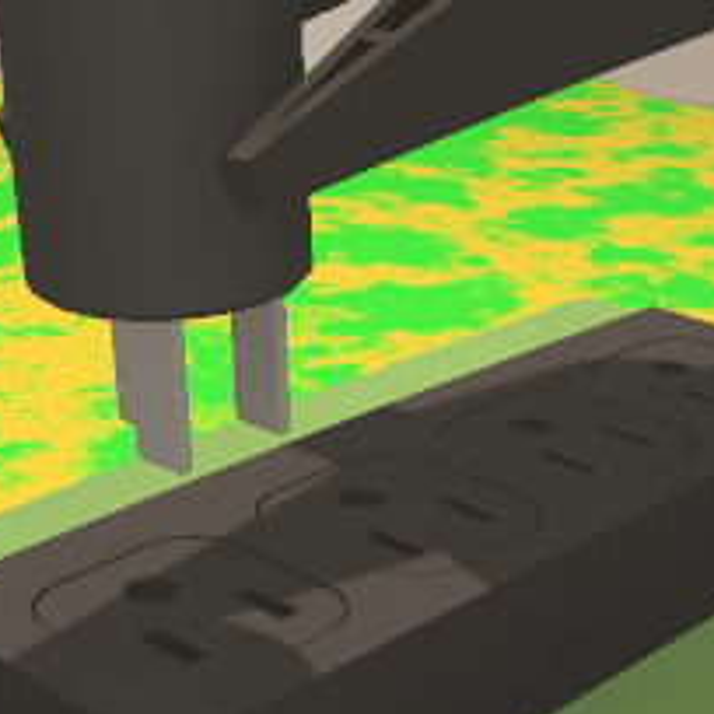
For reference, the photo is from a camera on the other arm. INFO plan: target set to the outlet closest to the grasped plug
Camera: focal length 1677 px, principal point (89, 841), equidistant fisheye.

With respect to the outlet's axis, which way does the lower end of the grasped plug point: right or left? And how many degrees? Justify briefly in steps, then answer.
Lower end at (180, 432)
30 mm back along its center line: (158, 137)
If it were straight, that would be at (159, 136)
The difference has a component of 1.0 px left
At about 10.95 px/mm, that's 1.0 / 10.95 = 0.1 mm
Its upper end leans asin(0.1 / 30) = 0° that way
Answer: 0°

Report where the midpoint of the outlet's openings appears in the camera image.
(188, 605)

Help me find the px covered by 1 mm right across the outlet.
9.6

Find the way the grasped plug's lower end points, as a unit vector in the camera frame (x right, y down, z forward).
[0.09, 0.80, 0.59]

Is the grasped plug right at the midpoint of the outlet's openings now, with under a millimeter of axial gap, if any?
No

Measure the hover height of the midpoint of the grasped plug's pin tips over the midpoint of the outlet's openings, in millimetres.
19.5 mm

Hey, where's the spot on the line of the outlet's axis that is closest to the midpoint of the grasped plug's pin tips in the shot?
(176, 432)

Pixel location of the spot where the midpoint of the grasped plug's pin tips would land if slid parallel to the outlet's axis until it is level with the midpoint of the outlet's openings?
(192, 606)

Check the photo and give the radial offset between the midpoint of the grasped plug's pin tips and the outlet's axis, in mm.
0.4 mm
